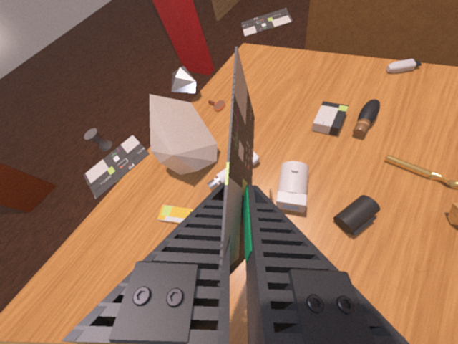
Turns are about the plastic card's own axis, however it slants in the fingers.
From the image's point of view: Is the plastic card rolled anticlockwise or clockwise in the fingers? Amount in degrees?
18° anticlockwise
